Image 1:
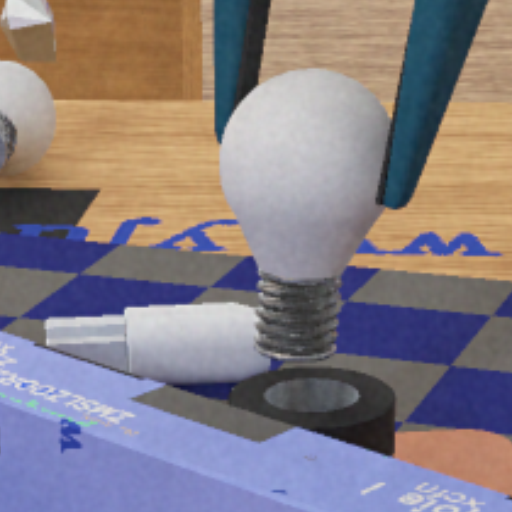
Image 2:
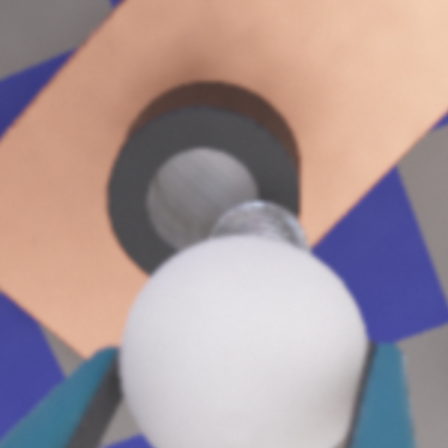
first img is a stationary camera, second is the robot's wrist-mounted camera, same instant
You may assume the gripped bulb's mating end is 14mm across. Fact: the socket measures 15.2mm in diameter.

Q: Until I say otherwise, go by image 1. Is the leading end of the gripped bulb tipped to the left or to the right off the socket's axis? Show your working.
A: Leading end at (294, 350)
30 mm back along its center line: (308, 168)
If it were straight, that would be at (295, 169)
The difference has a component of 12.5 px to the right
At about 6.37 px/mm, that's 12.5 / 6.37 = 2.0 mm
Its rear end leans asin(2.0 / 30) = 4° that way, so its leading end points to the left
Final answer: Left
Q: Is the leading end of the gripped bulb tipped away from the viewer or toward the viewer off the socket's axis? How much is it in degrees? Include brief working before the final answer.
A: If it were straight, the gripped bulb would be seen about 70° from end-on
It's seen about 72° from end-on
Its rear end leans 72 - 70 = 2° away from the viewer, so its leading end points toward the viewer
Final answer: Toward, 2°
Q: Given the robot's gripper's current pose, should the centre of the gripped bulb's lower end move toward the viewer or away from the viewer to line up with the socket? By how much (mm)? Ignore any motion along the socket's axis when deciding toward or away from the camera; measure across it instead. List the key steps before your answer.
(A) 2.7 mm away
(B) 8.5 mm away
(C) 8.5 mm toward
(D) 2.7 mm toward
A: Image 1: leading end at (294, 350), socket at (311, 394)
Image 2: leading end at (259, 247), socket at (203, 203)
Let g be the gap along the axis, d the offset away from image 1's camera, and s the offset to the right in image 1
s ≈ -2.9 mm
In image 1 it looks 7.3 mm out along the axis: 0.93 g + 0.36 d = 7.3
In image 2 it looks 8.6 mm across the axis (right is positive): 0.8 d - 0.61 s = 8.6
Solving: g = 4.5 mm, d = 8.5 mm
Final answer: C
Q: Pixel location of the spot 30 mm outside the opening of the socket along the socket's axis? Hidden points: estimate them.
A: (313, 212)
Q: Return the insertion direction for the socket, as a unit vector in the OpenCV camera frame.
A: [0.04, 0.88, 0.47]
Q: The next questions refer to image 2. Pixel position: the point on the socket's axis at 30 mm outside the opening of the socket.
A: (185, 287)
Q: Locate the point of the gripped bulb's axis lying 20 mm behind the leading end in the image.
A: (249, 316)
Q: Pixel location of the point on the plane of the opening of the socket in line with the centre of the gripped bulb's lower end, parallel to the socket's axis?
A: (260, 236)
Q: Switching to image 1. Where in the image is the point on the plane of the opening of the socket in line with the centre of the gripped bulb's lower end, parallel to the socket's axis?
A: (294, 376)
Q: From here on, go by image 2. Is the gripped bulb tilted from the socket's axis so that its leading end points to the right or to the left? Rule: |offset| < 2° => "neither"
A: neither
